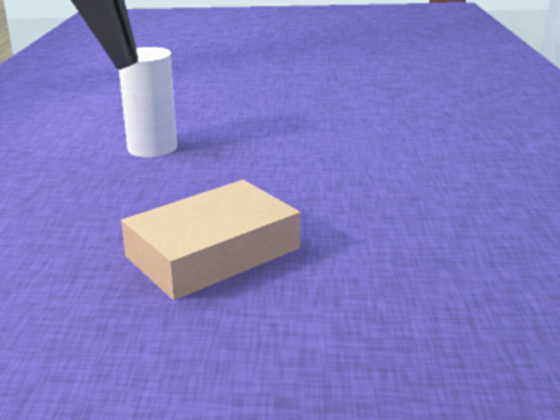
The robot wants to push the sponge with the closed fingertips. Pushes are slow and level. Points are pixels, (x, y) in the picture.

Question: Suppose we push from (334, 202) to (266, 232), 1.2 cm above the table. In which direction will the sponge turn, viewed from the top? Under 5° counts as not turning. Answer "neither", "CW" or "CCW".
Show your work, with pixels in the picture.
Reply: In the picture, it goes mostly left.
The center of mass is at (211, 234).
The push's line passes below the center of mass.
Pushing left, below the center of mass, turns it clockwise.
Answer: CW
